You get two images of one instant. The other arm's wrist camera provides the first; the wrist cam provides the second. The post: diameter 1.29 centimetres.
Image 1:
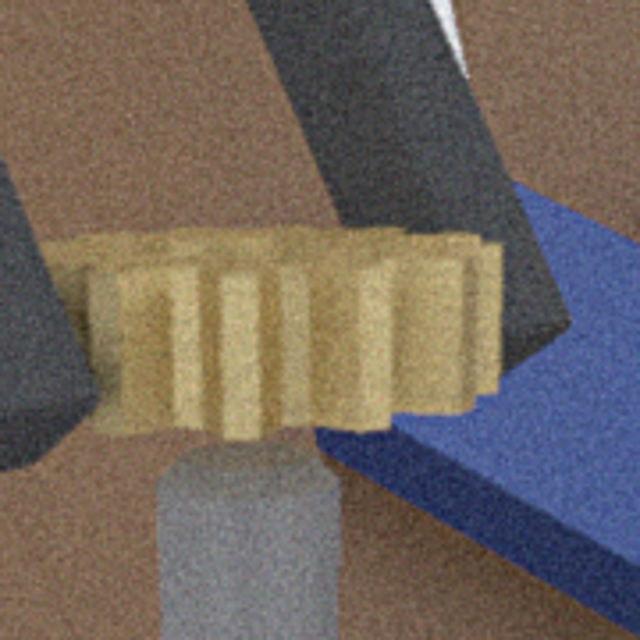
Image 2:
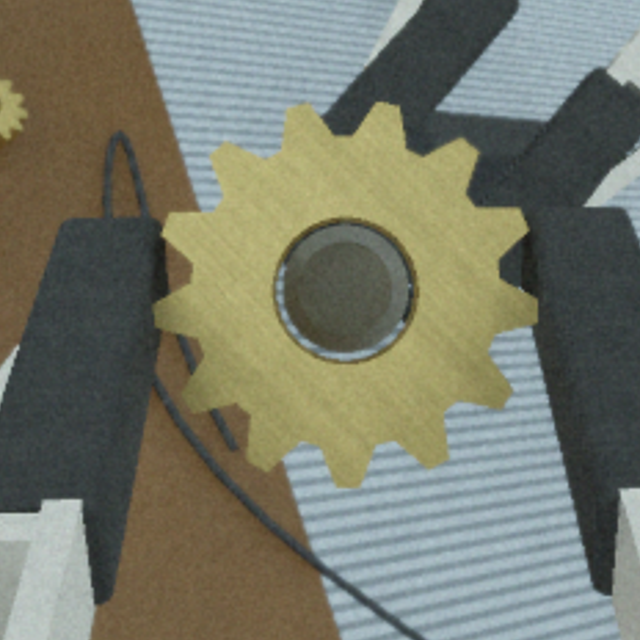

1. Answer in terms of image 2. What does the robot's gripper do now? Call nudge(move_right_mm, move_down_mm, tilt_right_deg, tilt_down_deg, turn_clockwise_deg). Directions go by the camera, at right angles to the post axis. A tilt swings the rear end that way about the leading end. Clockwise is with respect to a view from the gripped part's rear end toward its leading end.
nudge(0.0, -0.2, 0, 0, 0)
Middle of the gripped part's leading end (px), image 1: x=243, y=390
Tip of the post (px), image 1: x=246, y=455
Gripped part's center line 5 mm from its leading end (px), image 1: x=242, y=316
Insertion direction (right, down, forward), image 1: [0.02, 0.94, 0.34]
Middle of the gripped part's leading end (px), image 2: x=345, y=290
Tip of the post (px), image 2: x=345, y=288
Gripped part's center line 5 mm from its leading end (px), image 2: x=345, y=290
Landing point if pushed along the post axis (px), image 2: x=345, y=290
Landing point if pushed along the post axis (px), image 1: x=244, y=455

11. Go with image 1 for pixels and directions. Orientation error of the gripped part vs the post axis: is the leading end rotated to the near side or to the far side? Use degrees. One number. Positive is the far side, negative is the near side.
0
